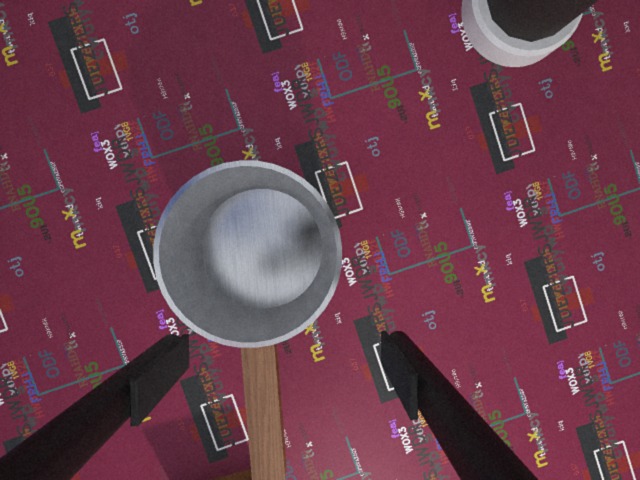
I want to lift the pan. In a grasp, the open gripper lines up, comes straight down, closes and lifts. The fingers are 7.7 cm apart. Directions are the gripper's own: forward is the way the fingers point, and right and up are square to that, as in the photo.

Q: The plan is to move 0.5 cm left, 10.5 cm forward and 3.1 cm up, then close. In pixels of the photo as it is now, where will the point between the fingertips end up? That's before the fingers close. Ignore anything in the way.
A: [290, 253]

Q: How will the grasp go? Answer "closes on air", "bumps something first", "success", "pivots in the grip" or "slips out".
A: success

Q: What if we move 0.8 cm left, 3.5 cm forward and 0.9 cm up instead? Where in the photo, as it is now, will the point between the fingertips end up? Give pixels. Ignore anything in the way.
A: [274, 306]

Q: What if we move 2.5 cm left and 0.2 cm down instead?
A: [223, 353]

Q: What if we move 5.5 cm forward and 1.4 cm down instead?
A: [293, 336]

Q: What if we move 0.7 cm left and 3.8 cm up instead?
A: [266, 254]

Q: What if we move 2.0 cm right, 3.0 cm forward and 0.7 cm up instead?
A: [330, 313]

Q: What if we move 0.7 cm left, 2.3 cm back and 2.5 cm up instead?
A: [257, 299]

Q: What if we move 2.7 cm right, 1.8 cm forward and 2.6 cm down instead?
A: [347, 388]
